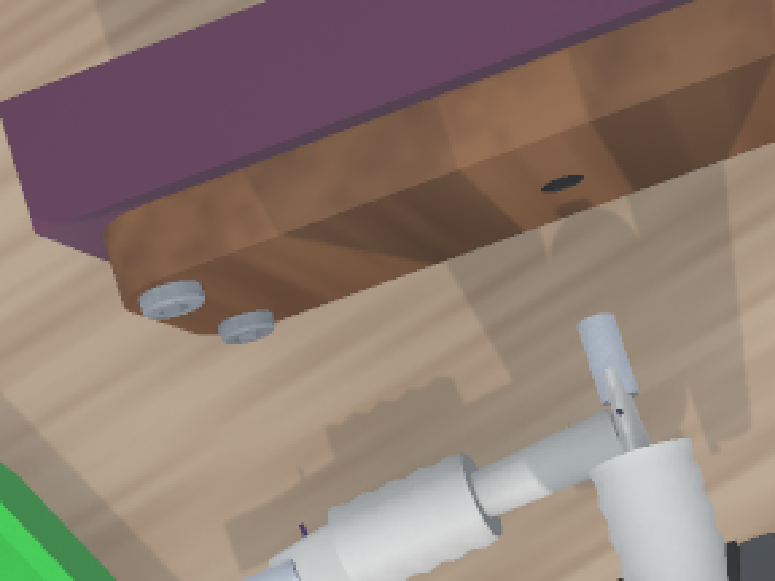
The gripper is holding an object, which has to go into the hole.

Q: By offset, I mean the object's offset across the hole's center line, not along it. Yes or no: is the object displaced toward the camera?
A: Yes

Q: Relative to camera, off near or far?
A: Near

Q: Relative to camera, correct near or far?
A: Far

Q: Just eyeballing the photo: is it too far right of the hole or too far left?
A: It's too far left.

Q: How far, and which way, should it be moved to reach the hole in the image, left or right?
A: 1 mm right

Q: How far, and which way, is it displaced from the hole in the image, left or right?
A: 1 mm left
